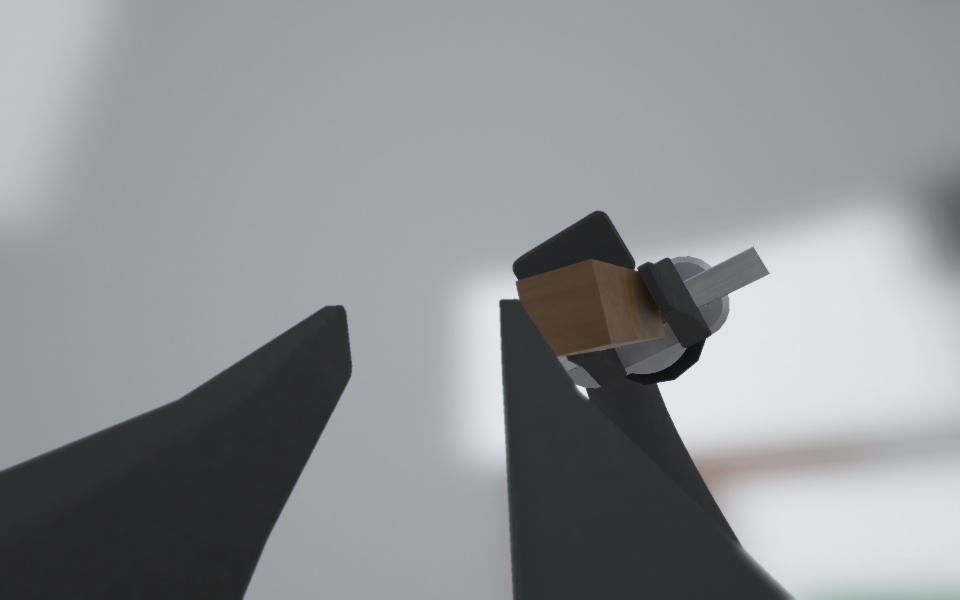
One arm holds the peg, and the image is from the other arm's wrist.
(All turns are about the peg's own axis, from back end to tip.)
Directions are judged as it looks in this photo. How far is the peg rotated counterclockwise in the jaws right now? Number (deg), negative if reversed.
-14
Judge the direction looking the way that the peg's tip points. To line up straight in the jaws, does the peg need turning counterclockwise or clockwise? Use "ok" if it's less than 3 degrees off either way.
Clockwise
